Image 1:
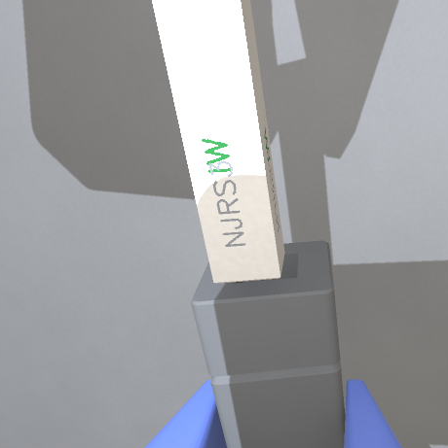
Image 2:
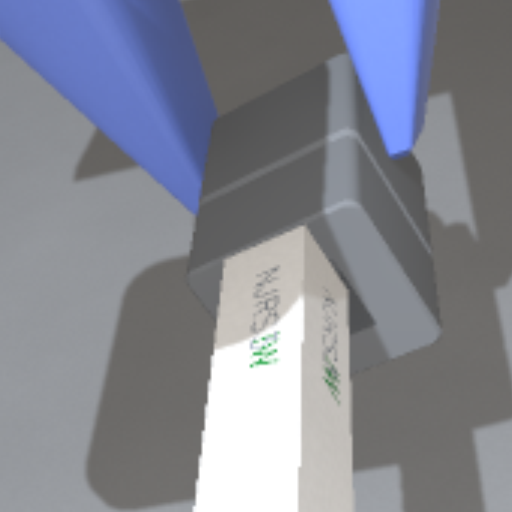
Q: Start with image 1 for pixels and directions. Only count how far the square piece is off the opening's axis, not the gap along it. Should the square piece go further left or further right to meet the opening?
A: right
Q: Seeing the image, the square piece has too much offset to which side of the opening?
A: The left
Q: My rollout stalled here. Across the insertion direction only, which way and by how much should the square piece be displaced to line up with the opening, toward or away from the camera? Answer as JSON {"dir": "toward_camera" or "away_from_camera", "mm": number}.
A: {"dir": "away_from_camera", "mm": 7.4}
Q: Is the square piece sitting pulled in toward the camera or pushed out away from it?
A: Pulled in toward the camera, 7.4 mm.
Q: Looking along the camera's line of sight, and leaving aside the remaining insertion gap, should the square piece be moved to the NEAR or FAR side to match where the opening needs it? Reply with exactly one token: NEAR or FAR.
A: FAR
